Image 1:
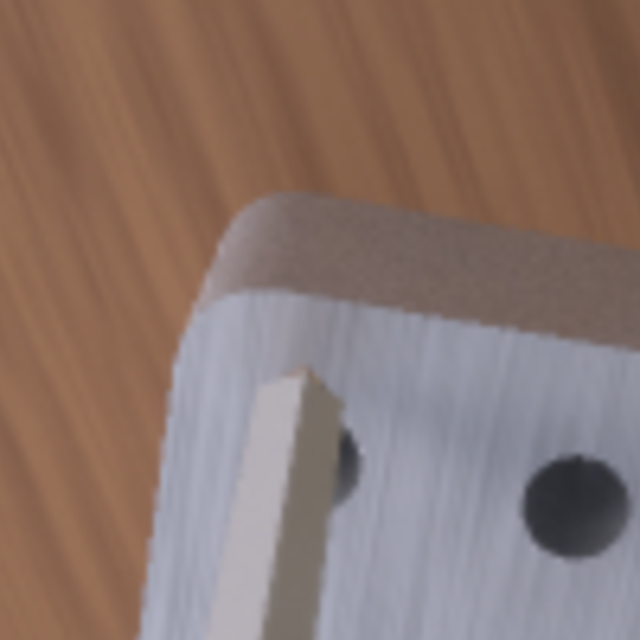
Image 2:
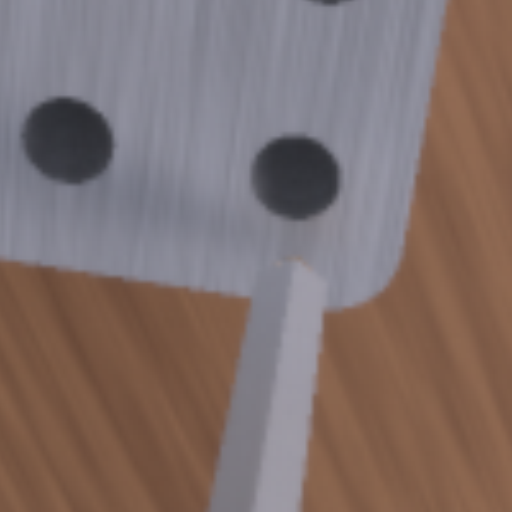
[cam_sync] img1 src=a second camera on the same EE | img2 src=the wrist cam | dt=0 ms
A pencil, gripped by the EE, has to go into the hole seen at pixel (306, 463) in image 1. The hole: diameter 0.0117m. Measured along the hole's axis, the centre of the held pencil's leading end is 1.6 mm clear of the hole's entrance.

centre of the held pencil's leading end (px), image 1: (305, 371)
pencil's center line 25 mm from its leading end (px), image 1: (290, 460)
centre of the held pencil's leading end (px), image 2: (295, 257)
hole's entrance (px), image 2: (295, 177)
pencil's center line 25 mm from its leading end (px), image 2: (283, 330)
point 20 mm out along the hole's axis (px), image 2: (286, 244)
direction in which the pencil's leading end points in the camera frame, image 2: [-0.02, -0.46, 0.89]
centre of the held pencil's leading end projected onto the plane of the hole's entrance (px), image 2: (296, 252)
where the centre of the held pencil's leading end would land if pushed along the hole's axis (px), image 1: (306, 367)

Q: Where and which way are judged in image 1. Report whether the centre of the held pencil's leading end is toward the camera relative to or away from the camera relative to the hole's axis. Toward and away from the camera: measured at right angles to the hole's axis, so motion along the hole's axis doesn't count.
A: toward

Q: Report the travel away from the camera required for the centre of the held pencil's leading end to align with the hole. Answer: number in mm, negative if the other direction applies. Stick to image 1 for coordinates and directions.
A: +10

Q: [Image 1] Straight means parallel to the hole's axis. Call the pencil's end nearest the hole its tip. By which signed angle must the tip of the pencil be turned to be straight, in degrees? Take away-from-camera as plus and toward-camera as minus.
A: +5.0°
